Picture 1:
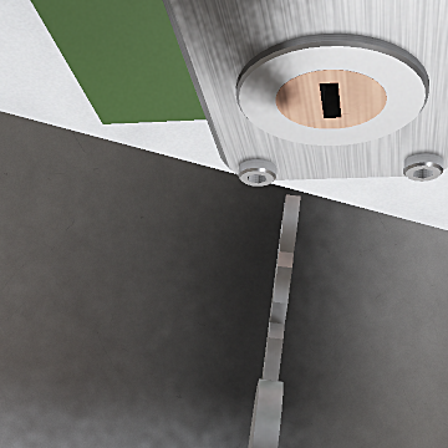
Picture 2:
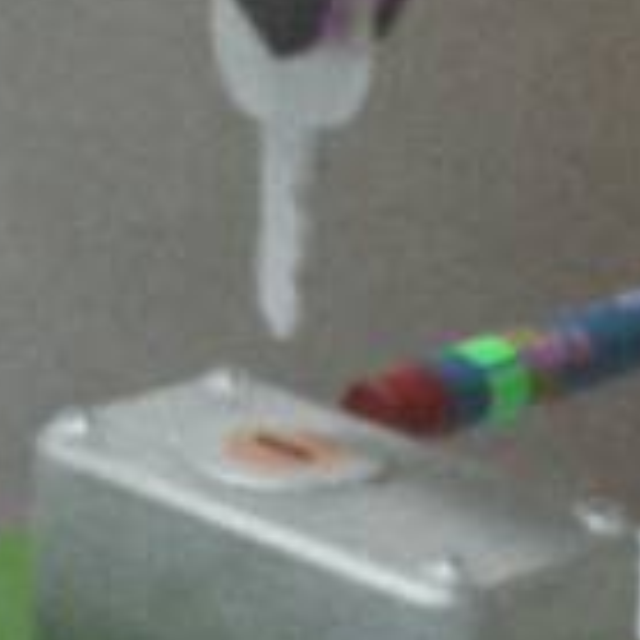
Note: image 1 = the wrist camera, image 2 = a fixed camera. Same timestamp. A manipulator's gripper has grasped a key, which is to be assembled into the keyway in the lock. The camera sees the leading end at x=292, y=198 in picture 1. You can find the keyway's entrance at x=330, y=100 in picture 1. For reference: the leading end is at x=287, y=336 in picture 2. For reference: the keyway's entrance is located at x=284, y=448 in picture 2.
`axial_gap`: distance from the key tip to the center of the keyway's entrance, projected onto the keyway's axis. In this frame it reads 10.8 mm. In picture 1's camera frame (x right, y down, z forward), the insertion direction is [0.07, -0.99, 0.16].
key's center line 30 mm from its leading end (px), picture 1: x=263, y=431
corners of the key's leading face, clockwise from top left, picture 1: x=286, y=194, x=300, y=196, x=299, y=202, x=285, y=200
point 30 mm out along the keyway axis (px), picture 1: x=319, y=334
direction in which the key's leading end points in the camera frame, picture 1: [0.13, -0.99, 0.04]
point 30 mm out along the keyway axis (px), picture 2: x=292, y=186
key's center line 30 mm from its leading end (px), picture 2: x=290, y=68
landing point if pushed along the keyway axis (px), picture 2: x=284, y=429
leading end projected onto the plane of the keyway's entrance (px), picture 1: x=297, y=119
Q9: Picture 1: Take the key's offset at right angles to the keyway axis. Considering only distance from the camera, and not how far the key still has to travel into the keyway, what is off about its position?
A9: It is too far from the camera
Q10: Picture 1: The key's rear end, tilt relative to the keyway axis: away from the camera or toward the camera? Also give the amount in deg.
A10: away, 6°
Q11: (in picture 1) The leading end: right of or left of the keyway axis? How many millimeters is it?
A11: left, 4.1 mm
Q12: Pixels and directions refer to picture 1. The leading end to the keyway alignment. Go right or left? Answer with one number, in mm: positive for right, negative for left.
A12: 4.1
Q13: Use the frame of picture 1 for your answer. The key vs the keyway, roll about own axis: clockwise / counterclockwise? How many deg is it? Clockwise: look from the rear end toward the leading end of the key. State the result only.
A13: clockwise, 10°
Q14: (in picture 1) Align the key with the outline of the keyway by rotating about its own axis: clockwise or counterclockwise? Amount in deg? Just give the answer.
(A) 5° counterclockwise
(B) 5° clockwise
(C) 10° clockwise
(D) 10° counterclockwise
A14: D
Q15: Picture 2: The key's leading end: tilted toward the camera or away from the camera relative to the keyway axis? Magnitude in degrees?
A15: toward, 7°
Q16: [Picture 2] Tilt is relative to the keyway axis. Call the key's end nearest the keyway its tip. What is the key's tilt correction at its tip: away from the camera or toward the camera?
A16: The tip needs 7° away from the camera.
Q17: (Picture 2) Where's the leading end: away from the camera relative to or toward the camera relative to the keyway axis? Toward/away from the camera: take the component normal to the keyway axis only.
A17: away
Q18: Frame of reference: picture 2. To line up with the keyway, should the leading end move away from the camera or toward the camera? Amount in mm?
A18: toward, 6.1 mm
